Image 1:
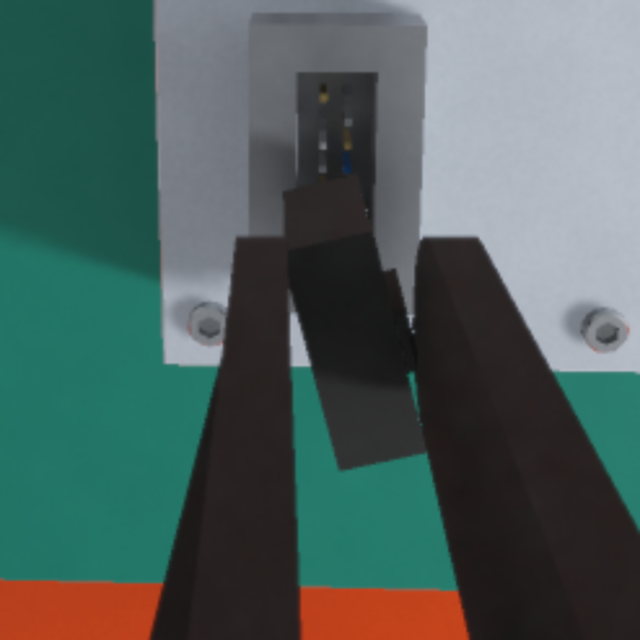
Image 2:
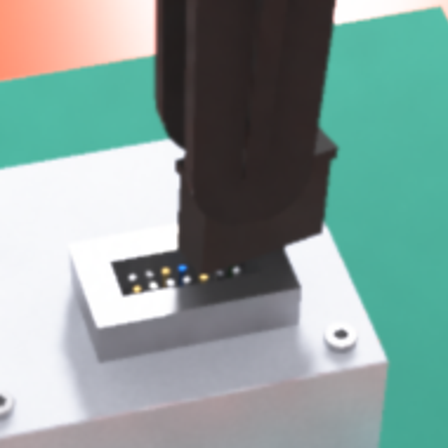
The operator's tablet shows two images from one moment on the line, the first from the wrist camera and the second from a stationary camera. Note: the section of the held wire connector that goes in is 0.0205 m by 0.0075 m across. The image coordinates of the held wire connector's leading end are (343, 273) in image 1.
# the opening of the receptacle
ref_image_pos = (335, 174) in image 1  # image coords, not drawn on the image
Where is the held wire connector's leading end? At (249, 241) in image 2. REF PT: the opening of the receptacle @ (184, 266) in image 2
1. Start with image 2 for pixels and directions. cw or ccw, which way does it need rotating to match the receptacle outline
cw
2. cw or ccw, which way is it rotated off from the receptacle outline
ccw
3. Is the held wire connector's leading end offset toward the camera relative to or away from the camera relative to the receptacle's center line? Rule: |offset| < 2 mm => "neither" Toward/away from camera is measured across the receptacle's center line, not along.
Away
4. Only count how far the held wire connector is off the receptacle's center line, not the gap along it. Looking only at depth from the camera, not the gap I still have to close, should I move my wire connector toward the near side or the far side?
Toward the near side.
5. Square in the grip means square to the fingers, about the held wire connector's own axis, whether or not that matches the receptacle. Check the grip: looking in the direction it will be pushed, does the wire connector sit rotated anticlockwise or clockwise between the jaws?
It sits rotated anticlockwise between the jaws.
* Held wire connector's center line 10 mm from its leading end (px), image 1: (350, 320)
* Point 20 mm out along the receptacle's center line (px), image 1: (341, 247)
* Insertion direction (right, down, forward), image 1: [0.03, -0.24, 0.97]
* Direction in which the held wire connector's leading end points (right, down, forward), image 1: [0.00, -0.28, 0.96]
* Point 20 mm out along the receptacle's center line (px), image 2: (186, 162)
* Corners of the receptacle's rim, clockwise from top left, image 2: (107, 260), (246, 234), (261, 271), (121, 298)
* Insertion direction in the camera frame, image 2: [-0.01, 0.63, 0.78]
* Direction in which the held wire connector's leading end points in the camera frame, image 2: [-0.04, 0.66, 0.75]
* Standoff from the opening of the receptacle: 1.7 mm
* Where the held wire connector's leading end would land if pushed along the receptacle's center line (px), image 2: (249, 249)
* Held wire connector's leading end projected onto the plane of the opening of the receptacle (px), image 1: (342, 267)
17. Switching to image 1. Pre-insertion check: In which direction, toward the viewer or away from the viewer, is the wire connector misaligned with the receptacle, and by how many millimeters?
Away from the viewer, 10.0 mm
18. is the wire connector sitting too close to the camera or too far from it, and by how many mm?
too far from the camera, 10.0 mm
